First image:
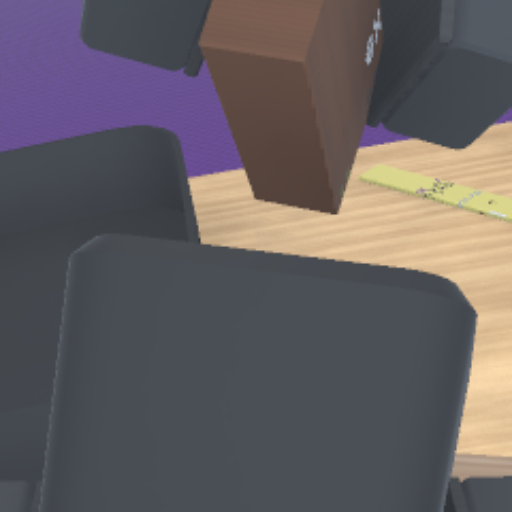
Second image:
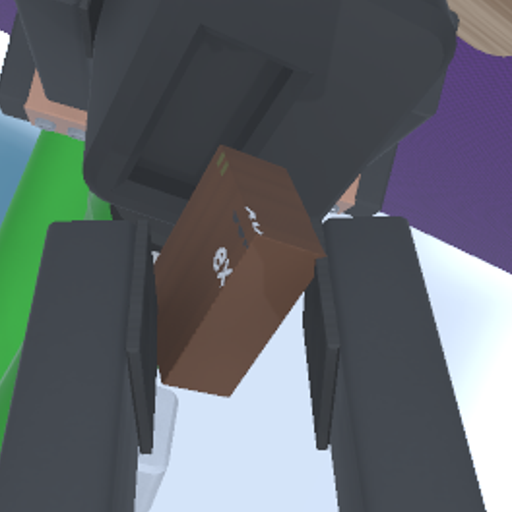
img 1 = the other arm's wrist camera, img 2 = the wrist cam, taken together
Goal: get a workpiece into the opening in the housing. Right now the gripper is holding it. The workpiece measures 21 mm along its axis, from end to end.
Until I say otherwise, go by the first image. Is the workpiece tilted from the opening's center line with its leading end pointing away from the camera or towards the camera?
towards
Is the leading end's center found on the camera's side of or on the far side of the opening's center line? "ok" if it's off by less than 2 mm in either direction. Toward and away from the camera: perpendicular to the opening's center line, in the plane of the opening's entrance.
camera's side
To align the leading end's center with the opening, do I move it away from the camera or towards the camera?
away
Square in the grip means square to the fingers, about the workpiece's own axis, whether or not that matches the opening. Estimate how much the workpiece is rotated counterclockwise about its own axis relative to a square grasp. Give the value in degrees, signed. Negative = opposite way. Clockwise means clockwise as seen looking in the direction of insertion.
-29
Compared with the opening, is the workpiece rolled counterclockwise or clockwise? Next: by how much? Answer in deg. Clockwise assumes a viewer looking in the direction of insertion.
clockwise, 3 deg
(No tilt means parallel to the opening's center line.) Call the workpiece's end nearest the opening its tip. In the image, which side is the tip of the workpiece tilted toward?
Left
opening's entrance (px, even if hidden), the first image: (242, 290)
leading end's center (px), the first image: (276, 140)
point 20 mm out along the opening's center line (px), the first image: (269, 109)
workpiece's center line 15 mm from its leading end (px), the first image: (315, 14)
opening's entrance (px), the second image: (205, 136)
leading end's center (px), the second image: (209, 230)
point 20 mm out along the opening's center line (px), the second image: (208, 231)
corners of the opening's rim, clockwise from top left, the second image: (207, 40), (295, 79), (204, 214), (126, 188)
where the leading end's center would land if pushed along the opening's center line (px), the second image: (207, 160)
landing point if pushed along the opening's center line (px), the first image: (254, 284)
